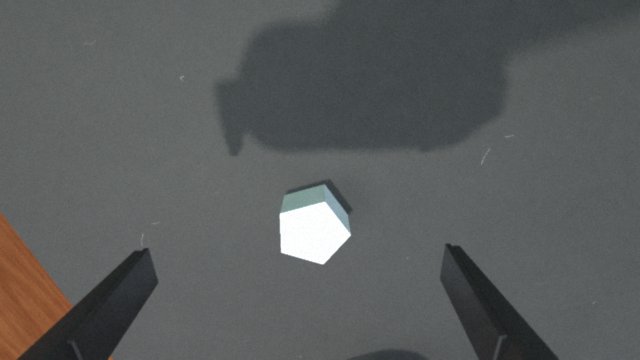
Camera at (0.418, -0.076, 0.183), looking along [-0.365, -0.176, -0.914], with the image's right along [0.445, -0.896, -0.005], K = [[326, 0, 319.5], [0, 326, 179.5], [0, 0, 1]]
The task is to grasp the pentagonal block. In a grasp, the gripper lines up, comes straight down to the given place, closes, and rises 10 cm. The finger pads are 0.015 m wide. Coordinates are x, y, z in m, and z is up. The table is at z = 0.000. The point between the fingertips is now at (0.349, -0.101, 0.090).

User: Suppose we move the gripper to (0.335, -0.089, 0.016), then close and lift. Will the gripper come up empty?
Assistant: Yes.

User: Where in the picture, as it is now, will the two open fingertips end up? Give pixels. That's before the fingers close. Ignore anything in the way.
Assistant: (190, 190) and (367, 187)
